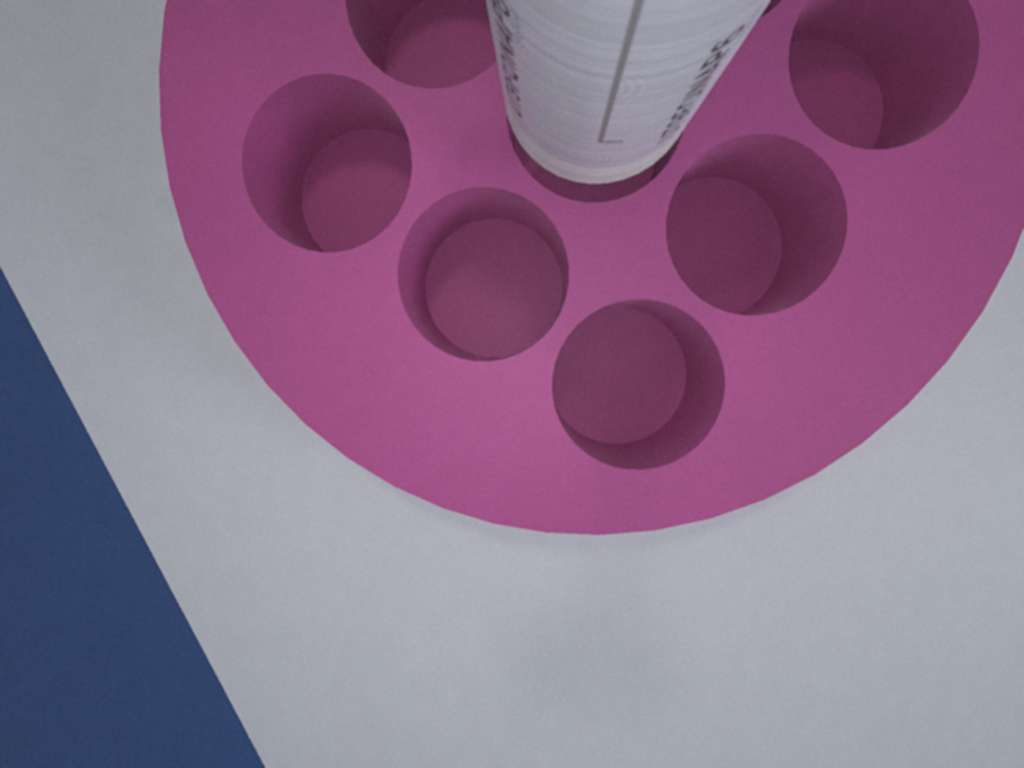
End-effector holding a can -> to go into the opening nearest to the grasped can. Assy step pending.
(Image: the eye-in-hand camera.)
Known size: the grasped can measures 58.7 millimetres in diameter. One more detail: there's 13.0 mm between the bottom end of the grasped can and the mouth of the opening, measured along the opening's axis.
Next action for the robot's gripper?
Move the can 1.1 mm right and 0.9 mm toward the camera. Then slide it straight in.
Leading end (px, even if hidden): (597, 88)
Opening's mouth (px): (595, 110)
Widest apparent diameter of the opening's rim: 187 px
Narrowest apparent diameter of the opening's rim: 177 px
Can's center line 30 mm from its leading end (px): (609, 32)
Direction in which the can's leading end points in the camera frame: [0.07, -0.10, 0.99]
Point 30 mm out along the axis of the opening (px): (608, 63)
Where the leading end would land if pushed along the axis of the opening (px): (593, 107)
